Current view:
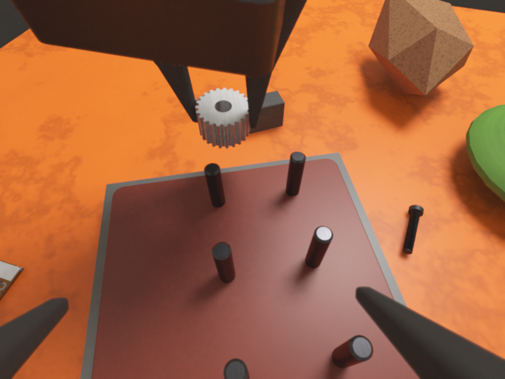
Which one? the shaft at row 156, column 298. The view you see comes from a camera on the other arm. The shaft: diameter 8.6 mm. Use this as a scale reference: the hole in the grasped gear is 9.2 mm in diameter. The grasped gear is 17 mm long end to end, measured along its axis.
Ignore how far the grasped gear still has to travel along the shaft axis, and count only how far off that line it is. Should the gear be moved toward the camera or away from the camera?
toward the camera
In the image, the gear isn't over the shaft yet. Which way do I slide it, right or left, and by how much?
Right, 41 mm
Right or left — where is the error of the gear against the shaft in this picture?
Left
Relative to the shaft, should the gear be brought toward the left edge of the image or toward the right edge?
It should be brought toward the right edge.
